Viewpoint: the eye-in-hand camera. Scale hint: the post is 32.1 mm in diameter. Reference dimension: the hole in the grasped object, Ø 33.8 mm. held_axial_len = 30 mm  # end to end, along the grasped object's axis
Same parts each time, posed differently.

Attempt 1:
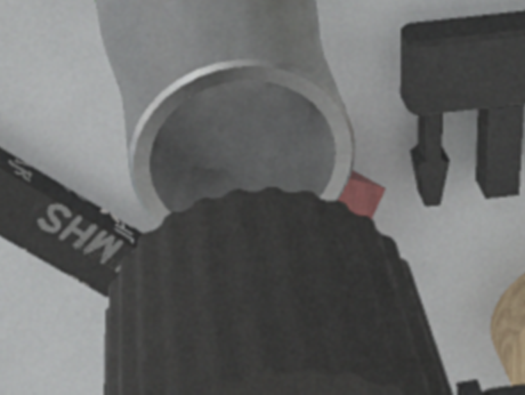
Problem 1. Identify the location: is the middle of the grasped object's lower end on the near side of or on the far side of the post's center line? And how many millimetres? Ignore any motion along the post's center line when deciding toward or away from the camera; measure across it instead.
far side, 6.5 mm
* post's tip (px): [242, 161]
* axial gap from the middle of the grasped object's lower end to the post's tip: 23.9 mm

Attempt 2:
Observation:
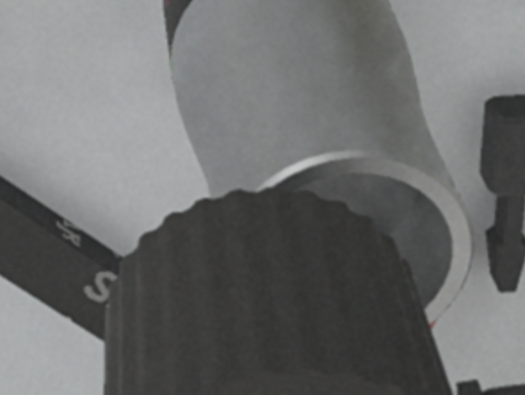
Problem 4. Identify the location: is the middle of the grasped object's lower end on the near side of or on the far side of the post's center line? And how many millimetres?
far side, 2.2 mm
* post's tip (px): [348, 260]
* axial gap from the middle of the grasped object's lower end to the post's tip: 3.9 mm

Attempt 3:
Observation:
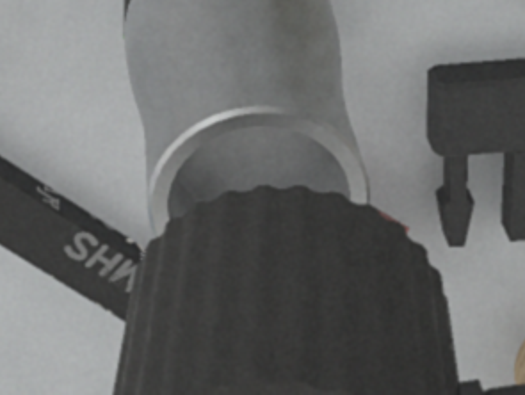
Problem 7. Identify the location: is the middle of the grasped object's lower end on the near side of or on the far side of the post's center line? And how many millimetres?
near side, 1.7 mm
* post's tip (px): [258, 204]
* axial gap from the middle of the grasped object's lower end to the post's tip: 24.6 mm

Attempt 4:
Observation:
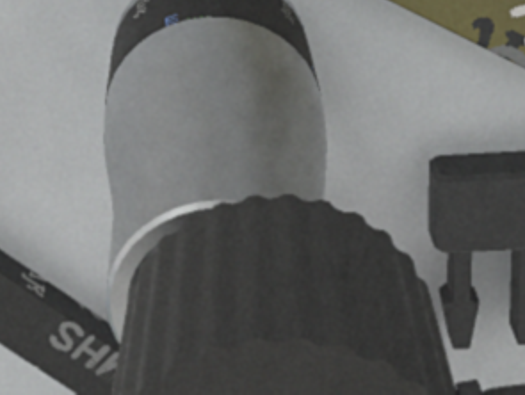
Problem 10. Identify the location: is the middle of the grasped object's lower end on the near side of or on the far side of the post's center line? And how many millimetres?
near side, 3.3 mm
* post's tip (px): [223, 304]
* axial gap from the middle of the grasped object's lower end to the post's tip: 10.9 mm

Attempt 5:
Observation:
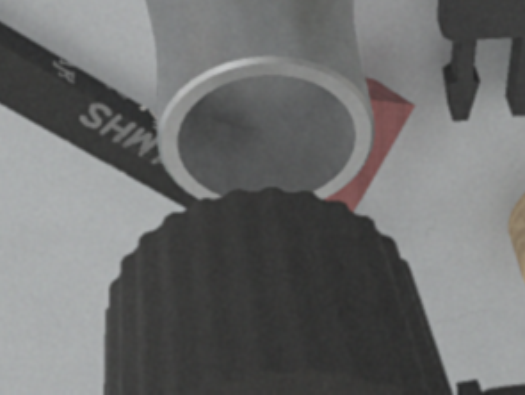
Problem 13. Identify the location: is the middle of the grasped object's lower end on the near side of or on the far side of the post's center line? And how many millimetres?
near side, 2.3 mm
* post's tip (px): [266, 141]
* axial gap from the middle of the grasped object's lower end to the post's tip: 32.8 mm

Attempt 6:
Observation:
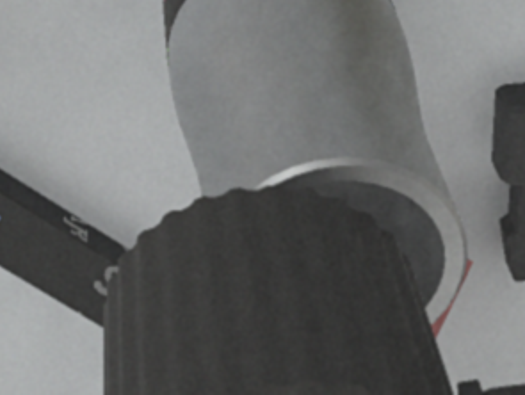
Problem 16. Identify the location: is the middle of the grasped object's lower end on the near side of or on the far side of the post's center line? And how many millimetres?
far side, 2.7 mm
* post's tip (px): [339, 268]
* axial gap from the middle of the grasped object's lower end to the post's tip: 2.0 mm

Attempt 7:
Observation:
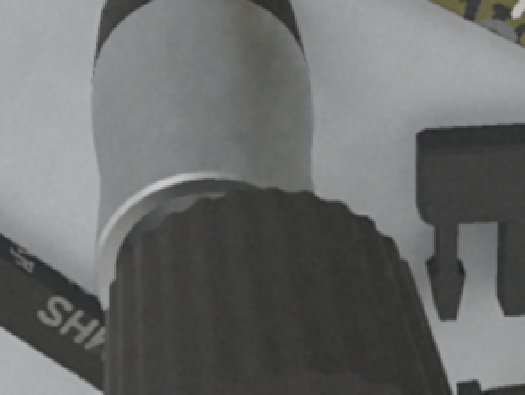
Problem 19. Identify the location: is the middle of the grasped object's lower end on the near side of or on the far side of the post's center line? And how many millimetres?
near side, 2.7 mm
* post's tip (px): [211, 275]
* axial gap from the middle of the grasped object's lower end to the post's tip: 12.6 mm

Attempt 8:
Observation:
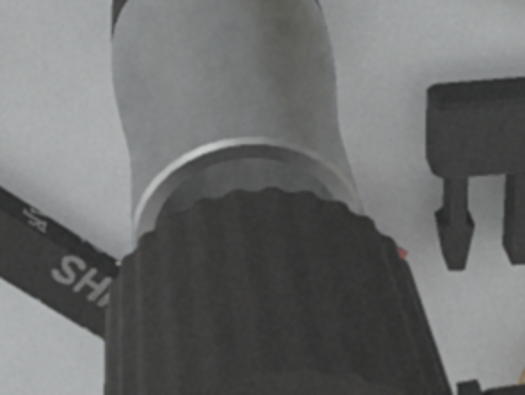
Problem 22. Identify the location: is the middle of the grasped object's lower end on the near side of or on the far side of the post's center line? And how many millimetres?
0.0 mm
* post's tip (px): [248, 239]
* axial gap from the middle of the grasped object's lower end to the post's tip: 15.5 mm
